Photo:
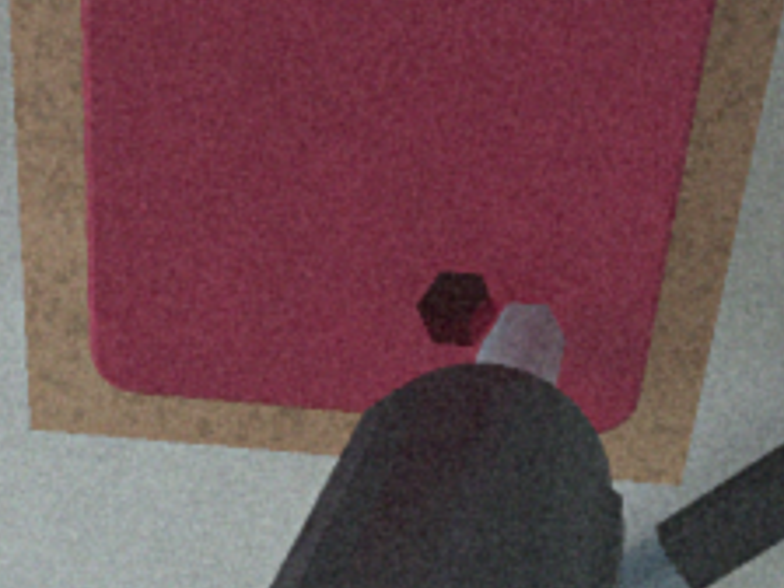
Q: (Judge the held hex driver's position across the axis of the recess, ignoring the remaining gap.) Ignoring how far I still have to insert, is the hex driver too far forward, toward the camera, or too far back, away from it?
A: It's too far back.
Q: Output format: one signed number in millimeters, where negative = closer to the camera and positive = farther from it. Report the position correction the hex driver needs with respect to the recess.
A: -4.0
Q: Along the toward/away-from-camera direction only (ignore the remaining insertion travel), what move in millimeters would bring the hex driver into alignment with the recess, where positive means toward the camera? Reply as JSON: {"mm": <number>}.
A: {"mm": 4.0}
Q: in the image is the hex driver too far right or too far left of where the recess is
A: too far right
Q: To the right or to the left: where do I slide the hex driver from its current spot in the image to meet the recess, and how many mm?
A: To the left, 7.7 mm
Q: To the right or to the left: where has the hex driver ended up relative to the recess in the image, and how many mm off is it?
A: To the right, 7.7 mm
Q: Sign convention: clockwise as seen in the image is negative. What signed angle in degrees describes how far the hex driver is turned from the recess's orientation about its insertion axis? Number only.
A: 5
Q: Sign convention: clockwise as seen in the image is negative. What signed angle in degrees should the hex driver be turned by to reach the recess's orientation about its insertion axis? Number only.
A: -5
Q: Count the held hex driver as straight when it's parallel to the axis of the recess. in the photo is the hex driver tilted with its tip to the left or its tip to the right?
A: right
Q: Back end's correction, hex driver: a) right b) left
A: a
